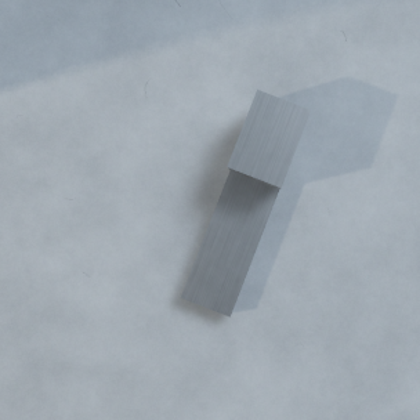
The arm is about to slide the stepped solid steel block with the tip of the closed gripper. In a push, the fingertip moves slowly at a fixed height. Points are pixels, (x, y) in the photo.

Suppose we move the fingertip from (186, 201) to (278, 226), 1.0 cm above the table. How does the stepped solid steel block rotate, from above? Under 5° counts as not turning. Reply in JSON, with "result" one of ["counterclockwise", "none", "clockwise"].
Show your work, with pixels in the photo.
In the photo, it goes mostly right.
The center of mass is at (255, 177).
The push's line passes below the center of mass.
Pushing right, below the center of mass, turns it counterclockwise.
Answer: {"result": "counterclockwise"}
